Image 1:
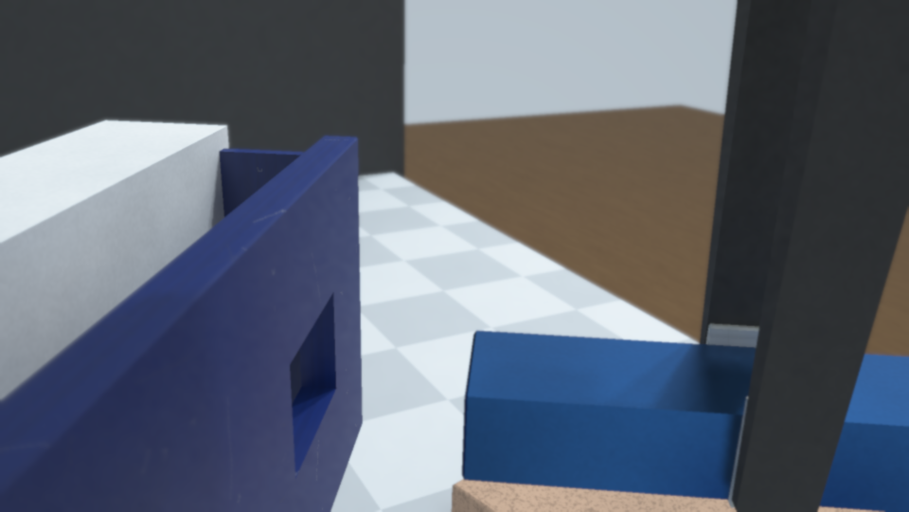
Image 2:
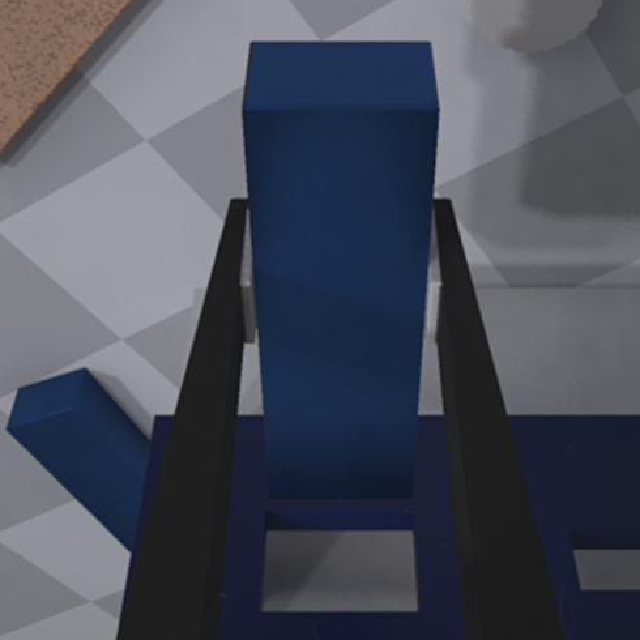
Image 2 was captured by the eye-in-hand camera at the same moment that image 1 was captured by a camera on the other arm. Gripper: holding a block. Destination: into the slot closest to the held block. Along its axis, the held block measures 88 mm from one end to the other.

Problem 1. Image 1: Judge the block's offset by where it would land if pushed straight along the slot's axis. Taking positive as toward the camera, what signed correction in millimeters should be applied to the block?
+1.1 mm
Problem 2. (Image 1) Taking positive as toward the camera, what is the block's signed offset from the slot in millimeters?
-1.1 mm
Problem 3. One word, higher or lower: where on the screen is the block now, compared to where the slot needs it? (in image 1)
lower
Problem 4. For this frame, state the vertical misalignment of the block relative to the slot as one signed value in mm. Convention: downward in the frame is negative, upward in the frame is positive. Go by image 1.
-2.2 mm
